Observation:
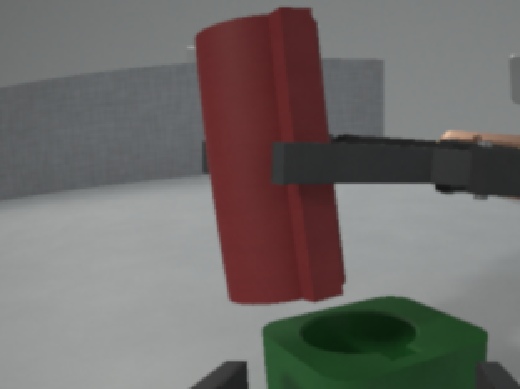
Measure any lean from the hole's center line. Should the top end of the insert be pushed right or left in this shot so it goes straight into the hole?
Right.
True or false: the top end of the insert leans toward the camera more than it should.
False
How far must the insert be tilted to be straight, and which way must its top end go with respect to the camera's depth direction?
4 degrees, top end toward the camera
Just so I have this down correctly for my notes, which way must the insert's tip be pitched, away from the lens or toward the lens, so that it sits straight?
Away
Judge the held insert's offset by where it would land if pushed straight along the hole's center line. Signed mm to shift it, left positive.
-24.4 mm
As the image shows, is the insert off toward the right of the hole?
No
